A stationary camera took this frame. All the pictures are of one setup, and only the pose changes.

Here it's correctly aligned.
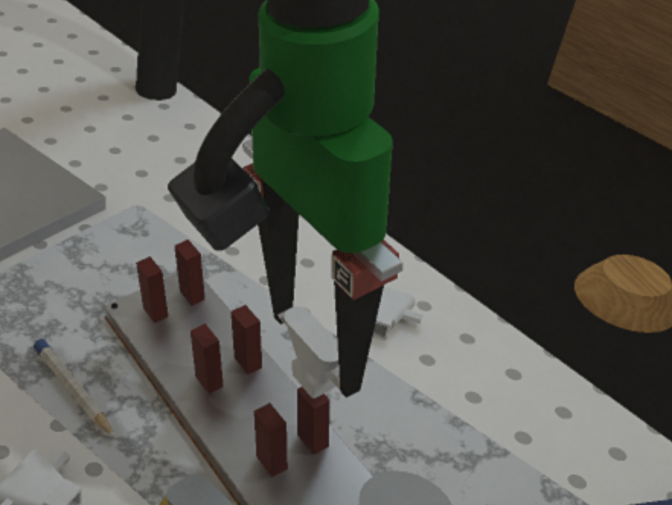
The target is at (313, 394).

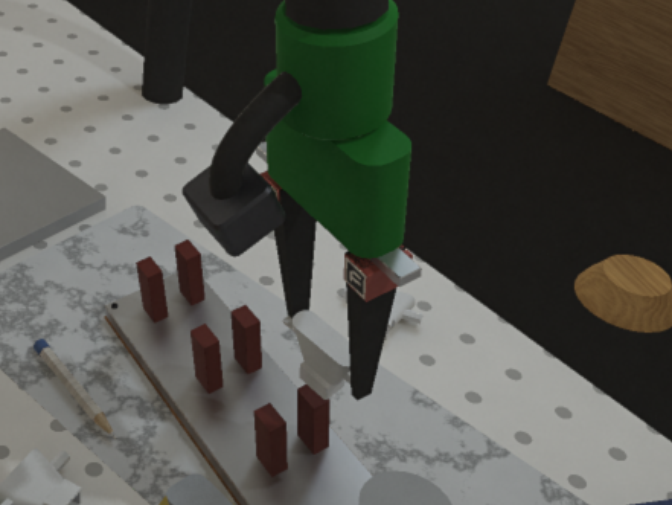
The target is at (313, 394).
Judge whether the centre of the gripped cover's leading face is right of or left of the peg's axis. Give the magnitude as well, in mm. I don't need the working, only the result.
right, 4.4 mm
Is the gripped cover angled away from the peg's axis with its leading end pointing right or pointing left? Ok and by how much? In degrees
left, 3°

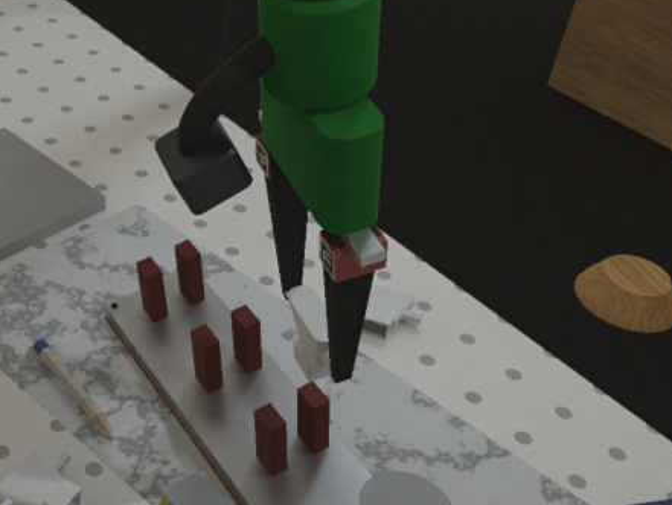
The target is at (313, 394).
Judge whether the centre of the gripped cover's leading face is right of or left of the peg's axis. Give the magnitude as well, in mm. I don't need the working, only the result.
right, 0.2 mm
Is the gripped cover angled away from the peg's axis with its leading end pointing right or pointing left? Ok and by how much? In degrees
0°

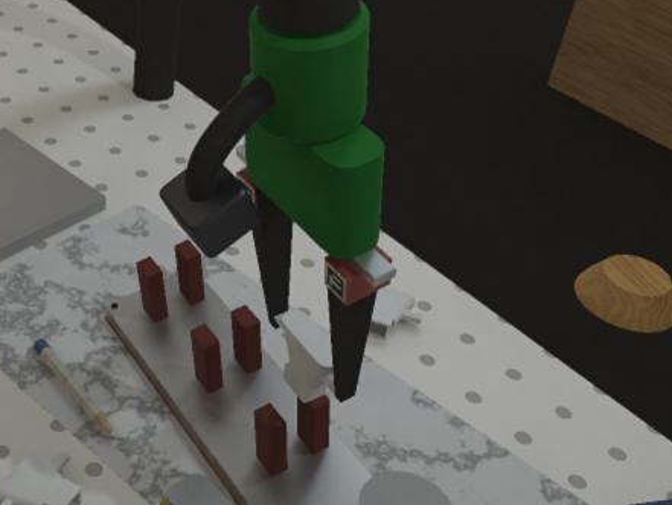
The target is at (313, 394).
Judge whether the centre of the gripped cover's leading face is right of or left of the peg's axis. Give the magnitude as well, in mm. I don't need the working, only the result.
left, 5.1 mm
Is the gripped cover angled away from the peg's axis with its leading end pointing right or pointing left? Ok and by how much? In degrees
left, 6°

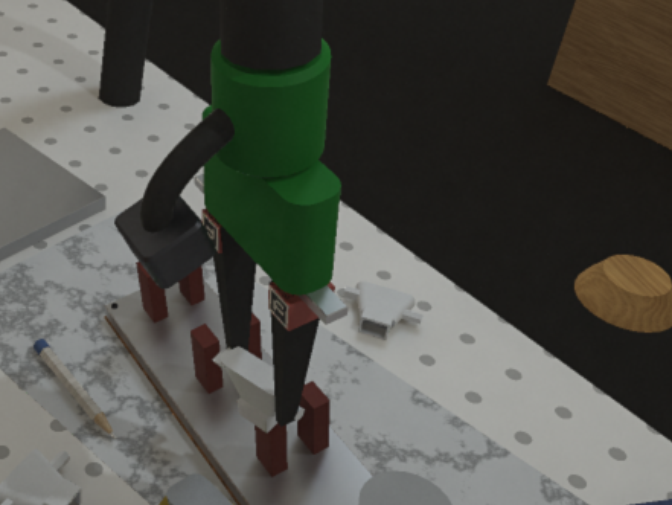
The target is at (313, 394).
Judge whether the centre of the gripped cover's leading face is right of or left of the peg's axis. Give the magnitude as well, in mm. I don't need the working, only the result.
left, 29.2 mm
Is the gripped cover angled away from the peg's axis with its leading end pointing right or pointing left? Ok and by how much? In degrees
right, 3°

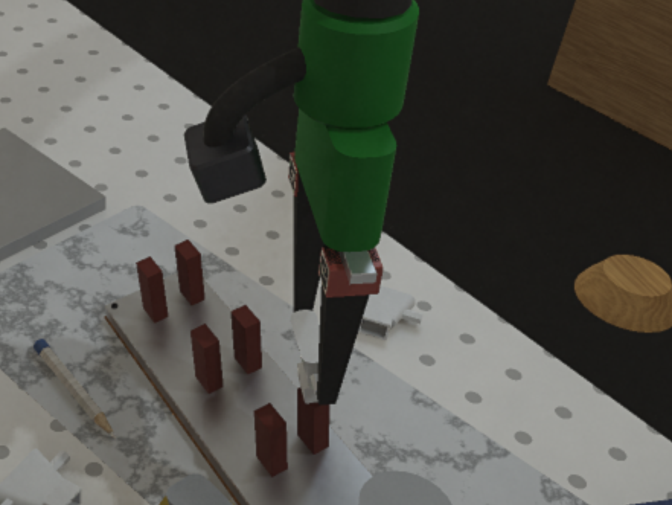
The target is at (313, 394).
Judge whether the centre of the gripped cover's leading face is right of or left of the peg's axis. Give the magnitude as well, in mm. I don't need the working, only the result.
right, 0.9 mm
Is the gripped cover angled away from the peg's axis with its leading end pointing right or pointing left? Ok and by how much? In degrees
right, 5°
